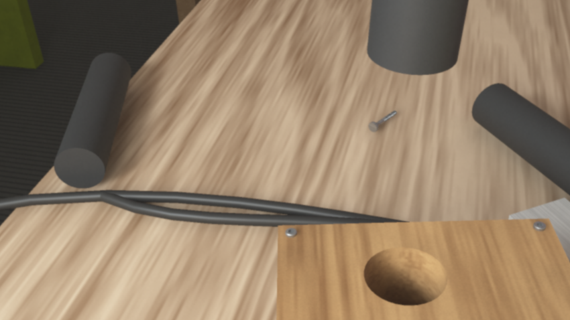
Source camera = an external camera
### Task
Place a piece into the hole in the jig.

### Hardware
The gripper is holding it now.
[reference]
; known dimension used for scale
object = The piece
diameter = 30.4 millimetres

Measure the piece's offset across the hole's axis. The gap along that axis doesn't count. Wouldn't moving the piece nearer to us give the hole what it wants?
Yes
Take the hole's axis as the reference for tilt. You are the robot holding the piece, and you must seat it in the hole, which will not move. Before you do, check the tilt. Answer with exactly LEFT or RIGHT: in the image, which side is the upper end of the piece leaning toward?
RIGHT
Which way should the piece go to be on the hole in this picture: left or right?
right
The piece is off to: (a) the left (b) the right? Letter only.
a
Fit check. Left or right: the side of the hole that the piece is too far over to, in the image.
Left
